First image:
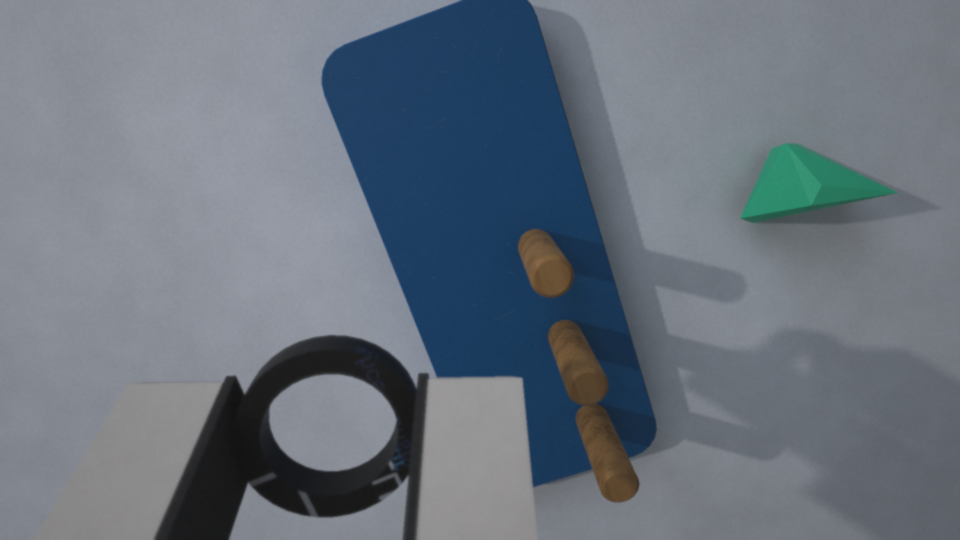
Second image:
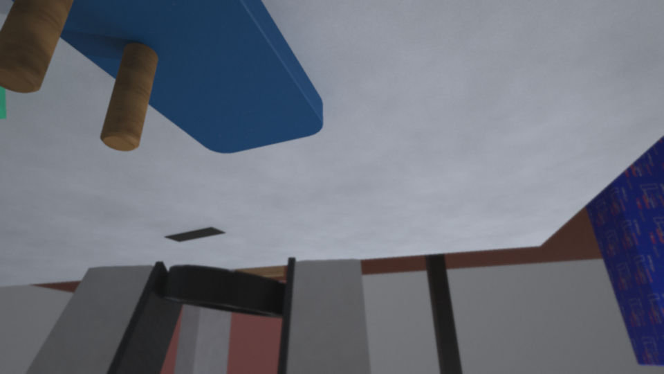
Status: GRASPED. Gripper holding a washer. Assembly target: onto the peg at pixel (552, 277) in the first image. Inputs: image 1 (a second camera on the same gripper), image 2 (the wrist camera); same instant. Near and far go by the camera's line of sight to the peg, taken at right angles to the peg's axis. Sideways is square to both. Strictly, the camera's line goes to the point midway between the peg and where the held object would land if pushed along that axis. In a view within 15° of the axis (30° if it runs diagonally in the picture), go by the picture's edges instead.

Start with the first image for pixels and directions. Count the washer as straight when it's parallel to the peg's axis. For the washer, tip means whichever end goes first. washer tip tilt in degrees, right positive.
-9
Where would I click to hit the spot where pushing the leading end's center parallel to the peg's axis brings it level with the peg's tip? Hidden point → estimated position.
[380, 322]
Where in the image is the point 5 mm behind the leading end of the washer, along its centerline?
[331, 431]
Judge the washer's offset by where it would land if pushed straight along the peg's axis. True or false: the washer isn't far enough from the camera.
False
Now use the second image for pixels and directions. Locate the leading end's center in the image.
[233, 278]
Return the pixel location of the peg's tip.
[119, 144]
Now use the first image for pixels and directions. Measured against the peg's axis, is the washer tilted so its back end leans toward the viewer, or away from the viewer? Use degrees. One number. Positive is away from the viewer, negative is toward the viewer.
-2
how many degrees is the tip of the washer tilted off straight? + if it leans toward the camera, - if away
-2°
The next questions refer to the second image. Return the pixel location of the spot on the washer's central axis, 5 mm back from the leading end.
[227, 301]
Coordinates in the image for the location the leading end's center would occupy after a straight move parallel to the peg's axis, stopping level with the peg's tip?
[246, 119]
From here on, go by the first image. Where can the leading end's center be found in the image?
[334, 415]
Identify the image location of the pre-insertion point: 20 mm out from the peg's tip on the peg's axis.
[566, 304]
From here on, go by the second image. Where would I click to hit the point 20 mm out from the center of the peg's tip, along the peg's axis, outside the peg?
[103, 206]
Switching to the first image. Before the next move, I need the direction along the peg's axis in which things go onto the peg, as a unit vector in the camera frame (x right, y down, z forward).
[-0.01, -0.25, 0.97]
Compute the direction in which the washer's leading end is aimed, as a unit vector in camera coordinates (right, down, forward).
[-0.17, -0.22, 0.96]
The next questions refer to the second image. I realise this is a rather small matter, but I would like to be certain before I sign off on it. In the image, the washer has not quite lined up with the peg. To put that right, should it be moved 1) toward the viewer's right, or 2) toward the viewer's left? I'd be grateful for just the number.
2
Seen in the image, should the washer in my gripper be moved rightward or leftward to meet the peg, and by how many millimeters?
Leftward, 31.8 mm
